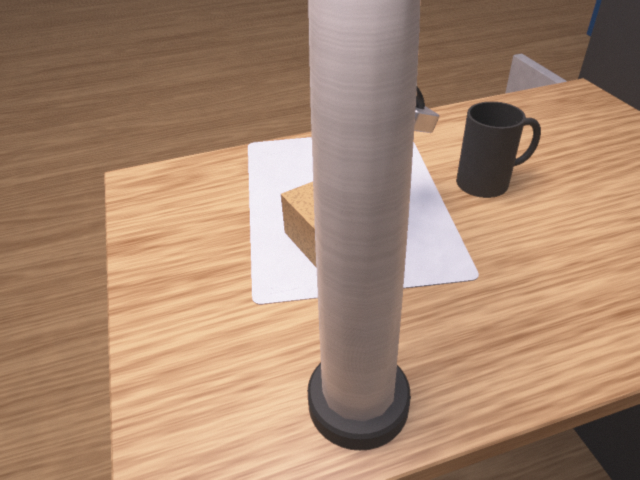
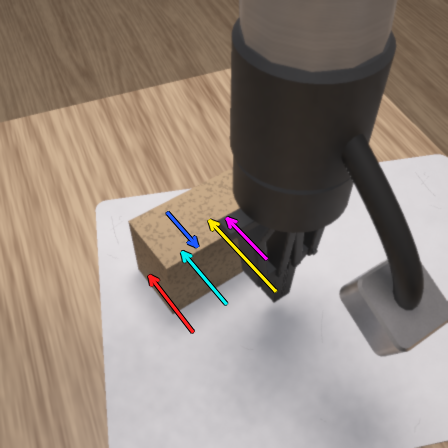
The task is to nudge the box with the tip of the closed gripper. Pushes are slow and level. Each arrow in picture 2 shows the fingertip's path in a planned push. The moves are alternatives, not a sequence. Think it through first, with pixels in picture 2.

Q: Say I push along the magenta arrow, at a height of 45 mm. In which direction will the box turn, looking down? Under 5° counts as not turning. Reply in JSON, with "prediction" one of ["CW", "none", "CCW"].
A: Center of mass: (202, 240)
Path: (266, 258) to (227, 218)
Looking along the push, its line passes 21 mm right of the center of mass.
Pushing on the right turns it counterclockwise.
Answer: {"prediction": "CCW"}

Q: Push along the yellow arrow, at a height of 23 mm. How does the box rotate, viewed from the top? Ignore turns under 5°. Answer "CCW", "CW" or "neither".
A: Center of mass: (202, 240)
Path: (275, 290) to (209, 221)
Looking along the push, its line passes 19 mm right of the center of mass.
Pushing on the right turns it counterclockwise.
Answer: CCW
